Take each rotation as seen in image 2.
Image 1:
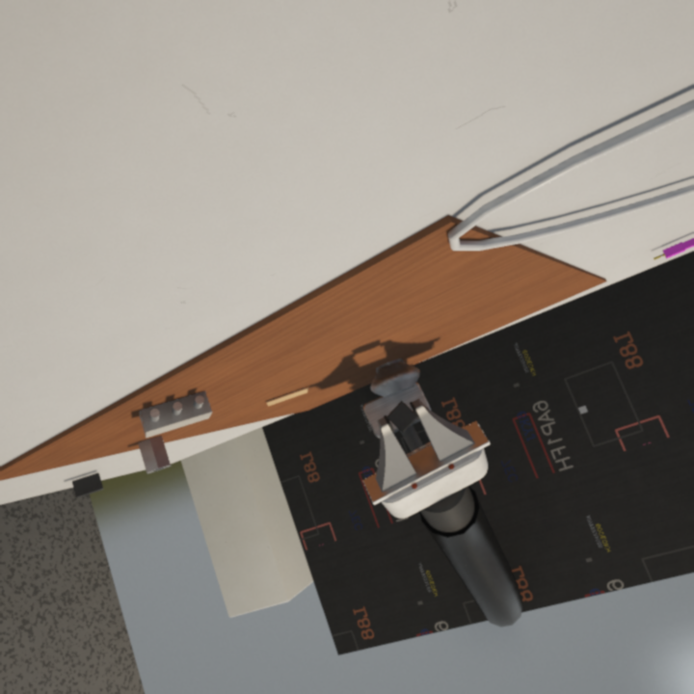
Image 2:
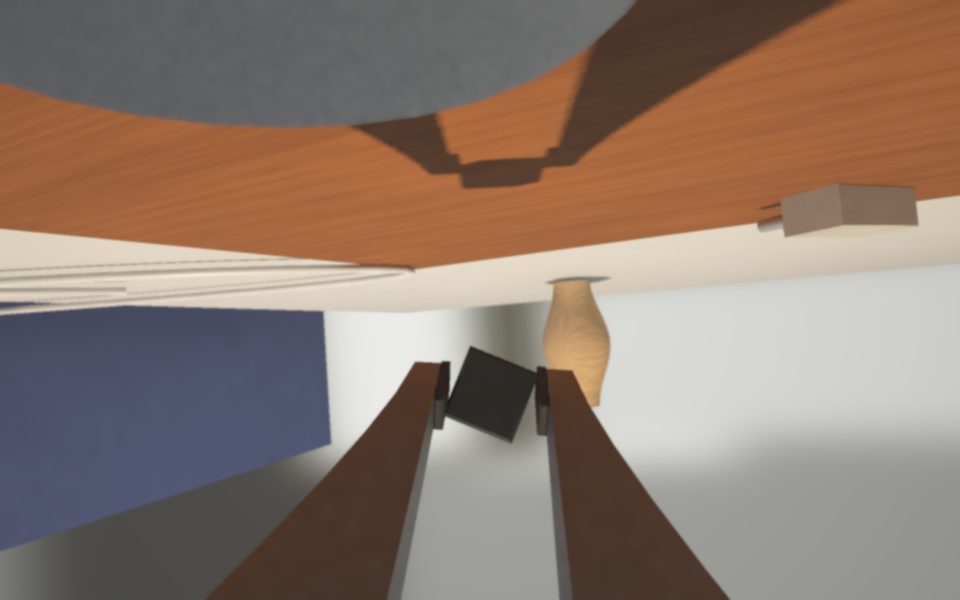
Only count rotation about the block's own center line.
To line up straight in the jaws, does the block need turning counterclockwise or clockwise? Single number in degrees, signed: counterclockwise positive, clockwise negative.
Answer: +19

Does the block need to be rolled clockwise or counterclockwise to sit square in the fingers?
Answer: Counterclockwise
